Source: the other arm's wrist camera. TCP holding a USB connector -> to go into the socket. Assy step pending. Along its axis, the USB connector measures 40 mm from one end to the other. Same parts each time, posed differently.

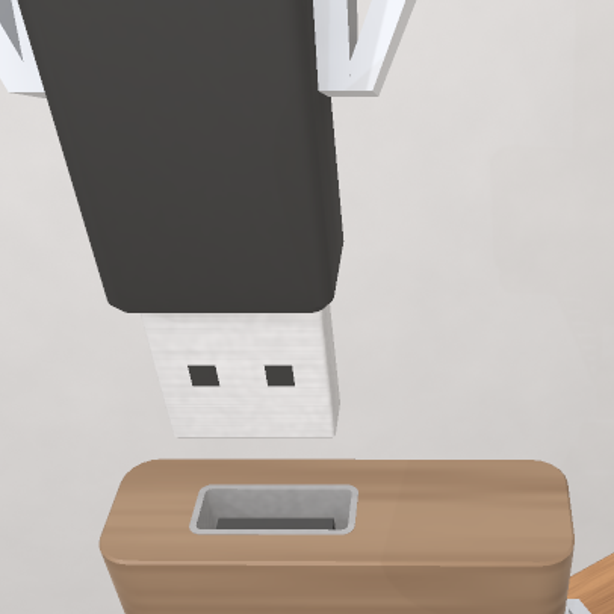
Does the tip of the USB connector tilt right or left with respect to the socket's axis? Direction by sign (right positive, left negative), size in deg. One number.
0
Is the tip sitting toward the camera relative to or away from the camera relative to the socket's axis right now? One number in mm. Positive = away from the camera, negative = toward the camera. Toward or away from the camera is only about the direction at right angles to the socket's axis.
0.0

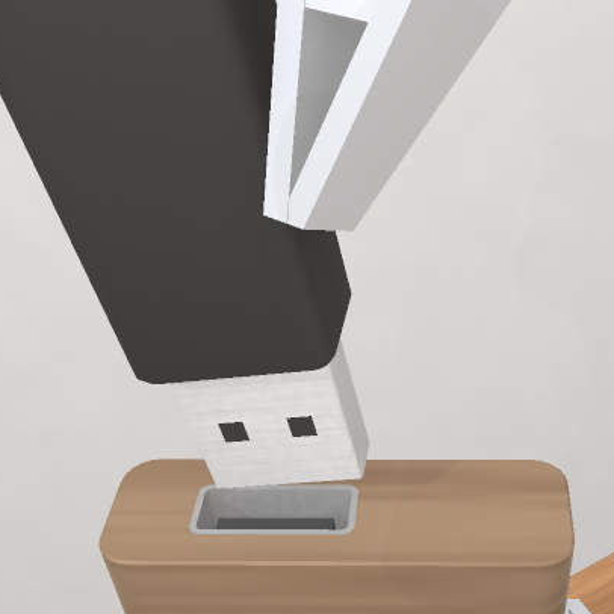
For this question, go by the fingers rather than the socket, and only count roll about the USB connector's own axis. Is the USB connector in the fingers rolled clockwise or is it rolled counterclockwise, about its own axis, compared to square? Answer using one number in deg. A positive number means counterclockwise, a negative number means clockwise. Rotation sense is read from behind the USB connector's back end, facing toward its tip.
+32
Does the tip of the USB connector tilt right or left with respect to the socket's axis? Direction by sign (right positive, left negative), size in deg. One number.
+9
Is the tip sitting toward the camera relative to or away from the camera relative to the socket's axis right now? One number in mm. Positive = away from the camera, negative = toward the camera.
+0.3

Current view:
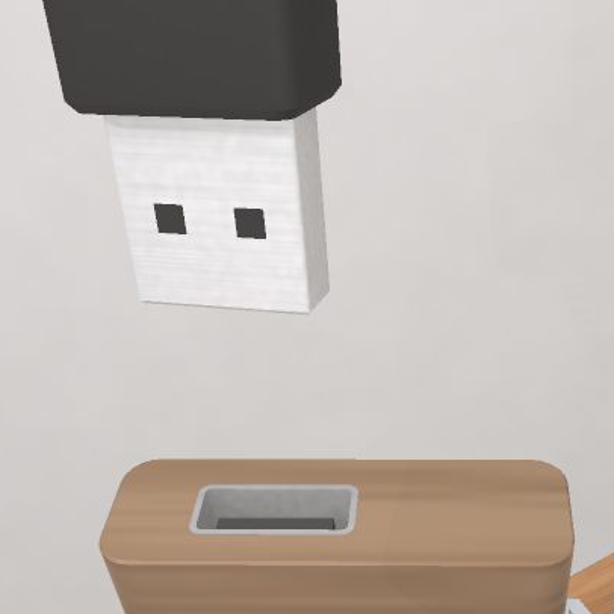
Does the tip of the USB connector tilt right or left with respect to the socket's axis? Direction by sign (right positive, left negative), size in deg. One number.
-3
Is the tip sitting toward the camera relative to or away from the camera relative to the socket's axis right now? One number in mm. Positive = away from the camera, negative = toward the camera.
0.0

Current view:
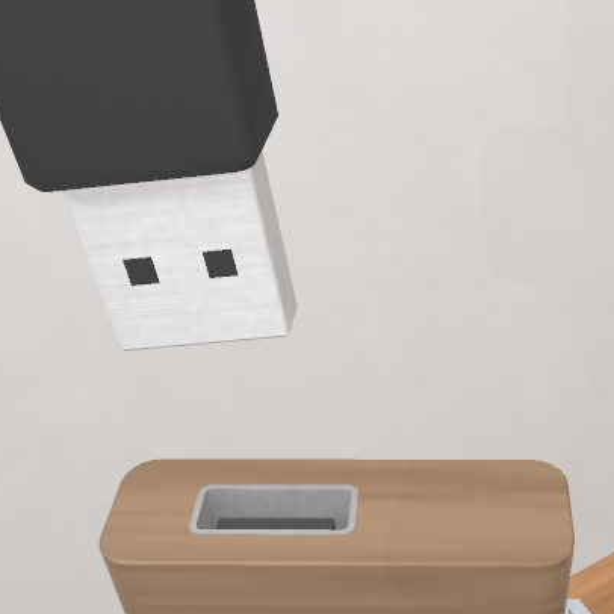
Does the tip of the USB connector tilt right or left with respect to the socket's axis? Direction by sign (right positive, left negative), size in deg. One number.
+4
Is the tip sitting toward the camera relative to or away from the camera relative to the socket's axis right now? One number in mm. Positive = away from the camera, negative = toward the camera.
+1.8

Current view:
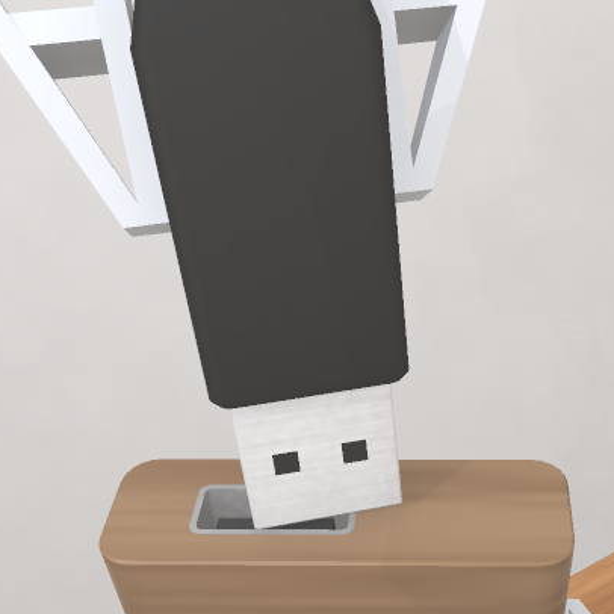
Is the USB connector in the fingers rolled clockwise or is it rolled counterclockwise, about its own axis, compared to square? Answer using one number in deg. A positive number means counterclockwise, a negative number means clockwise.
0
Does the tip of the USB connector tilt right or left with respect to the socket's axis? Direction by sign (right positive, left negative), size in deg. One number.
+1
